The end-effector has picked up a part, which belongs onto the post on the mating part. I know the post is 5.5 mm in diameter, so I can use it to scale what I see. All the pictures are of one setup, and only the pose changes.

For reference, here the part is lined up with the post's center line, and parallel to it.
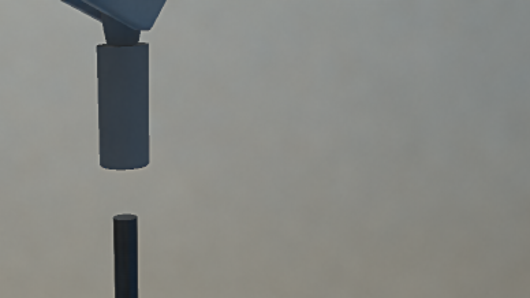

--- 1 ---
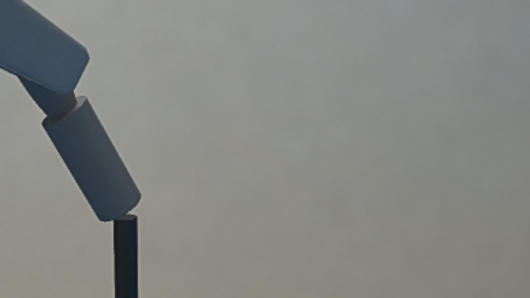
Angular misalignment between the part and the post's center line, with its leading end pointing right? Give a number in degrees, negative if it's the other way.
27

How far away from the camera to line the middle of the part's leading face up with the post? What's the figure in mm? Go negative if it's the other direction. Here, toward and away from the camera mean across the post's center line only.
2

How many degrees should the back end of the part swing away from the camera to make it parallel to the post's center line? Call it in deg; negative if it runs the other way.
10

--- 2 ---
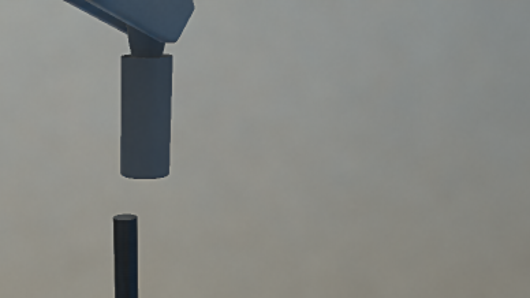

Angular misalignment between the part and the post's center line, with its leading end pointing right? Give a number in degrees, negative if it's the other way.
-1

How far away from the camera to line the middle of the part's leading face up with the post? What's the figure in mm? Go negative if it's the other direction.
-2

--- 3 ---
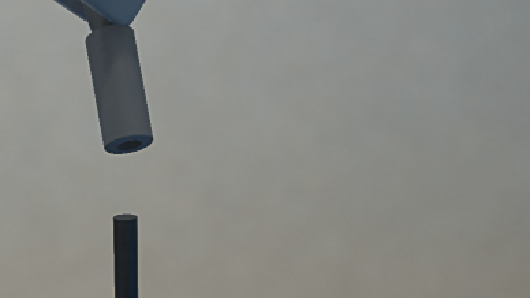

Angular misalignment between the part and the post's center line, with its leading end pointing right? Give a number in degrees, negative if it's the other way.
9

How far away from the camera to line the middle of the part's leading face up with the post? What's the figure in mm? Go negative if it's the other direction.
0

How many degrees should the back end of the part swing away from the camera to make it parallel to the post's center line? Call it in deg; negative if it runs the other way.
-29

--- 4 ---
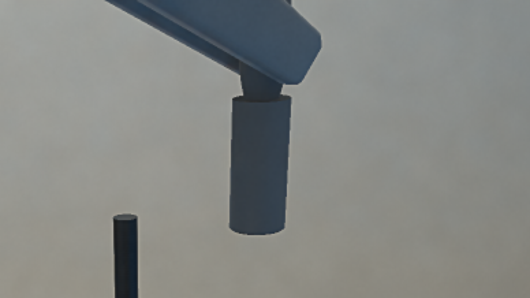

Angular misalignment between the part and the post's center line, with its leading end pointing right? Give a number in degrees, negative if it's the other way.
1

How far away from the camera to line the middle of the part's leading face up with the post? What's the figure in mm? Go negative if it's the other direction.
21

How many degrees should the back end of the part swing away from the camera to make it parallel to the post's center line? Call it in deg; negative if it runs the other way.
1

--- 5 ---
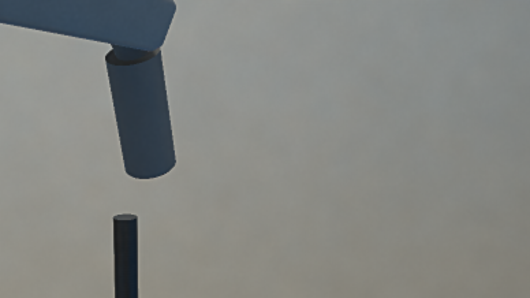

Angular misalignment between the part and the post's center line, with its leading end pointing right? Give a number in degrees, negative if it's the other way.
8

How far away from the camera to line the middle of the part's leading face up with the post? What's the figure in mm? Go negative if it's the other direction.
6

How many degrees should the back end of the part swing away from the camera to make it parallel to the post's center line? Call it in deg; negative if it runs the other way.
18

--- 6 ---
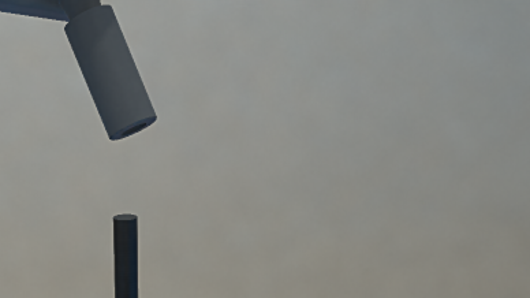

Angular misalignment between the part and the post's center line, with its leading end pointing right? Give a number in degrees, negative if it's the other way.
22

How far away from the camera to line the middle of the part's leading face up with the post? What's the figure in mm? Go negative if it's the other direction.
5

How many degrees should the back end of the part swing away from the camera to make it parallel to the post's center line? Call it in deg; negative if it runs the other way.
-20

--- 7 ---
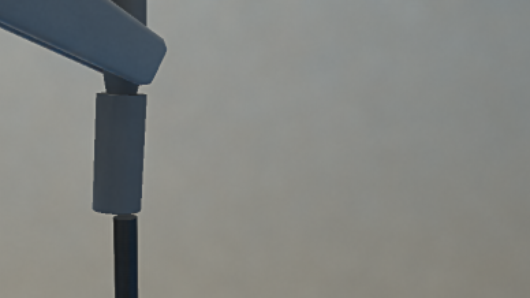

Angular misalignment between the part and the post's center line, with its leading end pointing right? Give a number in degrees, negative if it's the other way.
-4

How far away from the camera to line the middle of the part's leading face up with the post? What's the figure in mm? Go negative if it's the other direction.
1

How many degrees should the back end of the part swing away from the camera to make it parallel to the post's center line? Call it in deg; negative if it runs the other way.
-4
